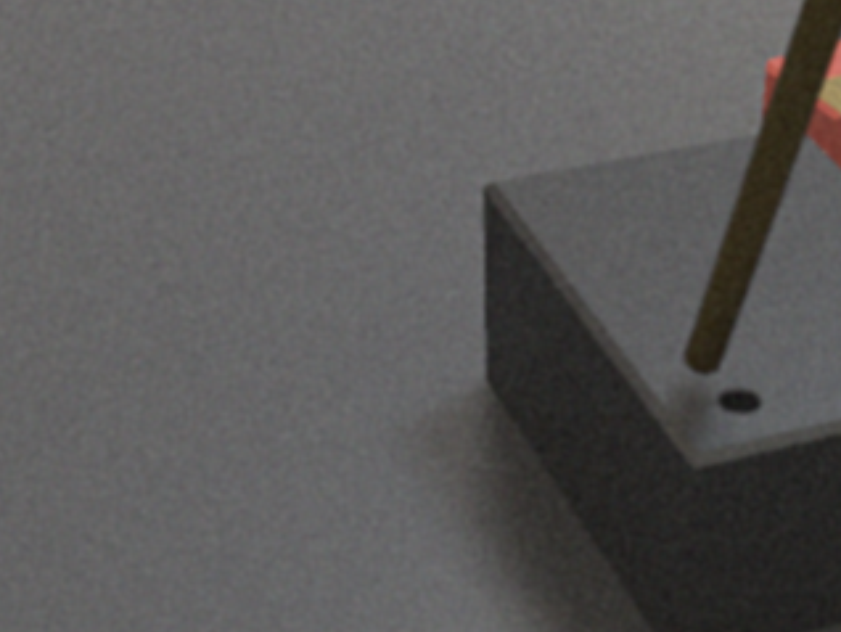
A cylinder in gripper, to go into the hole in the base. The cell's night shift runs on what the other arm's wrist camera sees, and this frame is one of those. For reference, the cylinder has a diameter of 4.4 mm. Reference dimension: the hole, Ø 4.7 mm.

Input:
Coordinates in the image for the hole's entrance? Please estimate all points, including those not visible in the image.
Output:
(739, 400)
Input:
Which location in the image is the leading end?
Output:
(702, 360)
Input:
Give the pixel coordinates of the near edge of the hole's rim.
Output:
(738, 413)
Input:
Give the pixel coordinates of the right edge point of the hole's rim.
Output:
(761, 402)
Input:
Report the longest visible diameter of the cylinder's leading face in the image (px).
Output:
40
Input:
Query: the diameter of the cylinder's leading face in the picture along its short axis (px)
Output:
31
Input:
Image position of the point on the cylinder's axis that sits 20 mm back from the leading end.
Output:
(745, 238)
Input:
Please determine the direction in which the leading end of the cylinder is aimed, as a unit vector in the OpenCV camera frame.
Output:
[-0.20, 0.46, 0.86]
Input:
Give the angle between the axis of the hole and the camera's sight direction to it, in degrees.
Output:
55
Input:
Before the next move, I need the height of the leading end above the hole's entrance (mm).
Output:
3.1
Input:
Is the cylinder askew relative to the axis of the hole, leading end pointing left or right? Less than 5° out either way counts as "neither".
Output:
Left
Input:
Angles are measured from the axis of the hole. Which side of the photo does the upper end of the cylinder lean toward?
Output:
The right.
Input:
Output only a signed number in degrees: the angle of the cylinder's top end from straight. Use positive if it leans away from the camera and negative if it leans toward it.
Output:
-17
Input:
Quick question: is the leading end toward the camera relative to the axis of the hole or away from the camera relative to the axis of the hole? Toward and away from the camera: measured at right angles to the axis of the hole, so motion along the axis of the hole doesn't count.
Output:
Away
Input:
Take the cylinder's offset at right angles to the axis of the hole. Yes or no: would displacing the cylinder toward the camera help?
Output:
Yes
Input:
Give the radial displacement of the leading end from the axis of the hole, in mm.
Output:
5.2
